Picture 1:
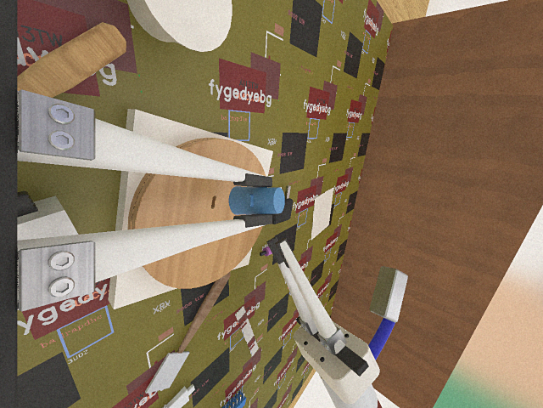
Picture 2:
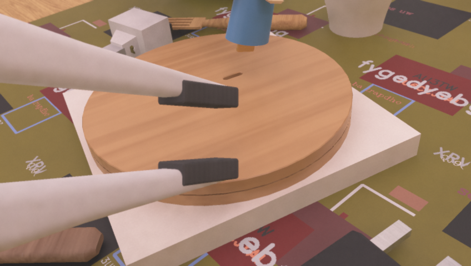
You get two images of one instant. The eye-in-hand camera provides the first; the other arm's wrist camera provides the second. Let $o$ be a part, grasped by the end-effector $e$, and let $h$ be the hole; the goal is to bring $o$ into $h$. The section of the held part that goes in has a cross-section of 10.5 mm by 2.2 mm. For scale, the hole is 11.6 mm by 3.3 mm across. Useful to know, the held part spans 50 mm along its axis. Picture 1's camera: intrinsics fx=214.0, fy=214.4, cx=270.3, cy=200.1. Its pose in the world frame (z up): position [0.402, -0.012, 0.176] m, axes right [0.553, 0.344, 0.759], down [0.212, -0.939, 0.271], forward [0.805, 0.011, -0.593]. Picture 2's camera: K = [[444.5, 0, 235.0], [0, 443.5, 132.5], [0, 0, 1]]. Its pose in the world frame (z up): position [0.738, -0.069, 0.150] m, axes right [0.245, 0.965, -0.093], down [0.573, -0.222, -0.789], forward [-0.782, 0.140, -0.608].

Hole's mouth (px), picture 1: [213, 202]
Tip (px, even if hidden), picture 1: [231, 200]
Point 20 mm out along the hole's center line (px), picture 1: [228, 209]
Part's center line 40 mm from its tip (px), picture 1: [268, 200]
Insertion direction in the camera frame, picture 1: [-0.76, -0.27, 0.59]
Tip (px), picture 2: [244, 51]
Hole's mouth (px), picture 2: [232, 75]
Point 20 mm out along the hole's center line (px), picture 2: [229, 42]
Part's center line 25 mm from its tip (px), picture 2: [253, 4]
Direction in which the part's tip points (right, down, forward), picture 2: [-0.16, 0.84, 0.52]
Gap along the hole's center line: 15.6 mm
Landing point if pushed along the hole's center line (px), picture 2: [247, 76]
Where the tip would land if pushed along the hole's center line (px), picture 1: [220, 195]
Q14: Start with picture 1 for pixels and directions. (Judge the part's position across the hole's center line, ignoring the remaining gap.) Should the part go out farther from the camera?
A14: No
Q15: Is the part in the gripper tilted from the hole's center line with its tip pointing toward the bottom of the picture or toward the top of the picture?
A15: Down
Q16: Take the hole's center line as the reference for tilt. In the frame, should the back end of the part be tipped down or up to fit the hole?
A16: down
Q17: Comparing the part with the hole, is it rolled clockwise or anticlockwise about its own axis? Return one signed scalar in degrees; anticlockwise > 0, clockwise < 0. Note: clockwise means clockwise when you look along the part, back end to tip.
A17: 0
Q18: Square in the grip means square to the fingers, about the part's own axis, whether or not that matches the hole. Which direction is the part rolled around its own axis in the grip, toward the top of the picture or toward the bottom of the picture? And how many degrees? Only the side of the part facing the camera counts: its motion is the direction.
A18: 0 deg
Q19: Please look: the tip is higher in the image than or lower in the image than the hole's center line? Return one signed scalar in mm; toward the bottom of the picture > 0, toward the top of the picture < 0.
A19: -7.5
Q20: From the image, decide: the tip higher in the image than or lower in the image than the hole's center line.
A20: Higher
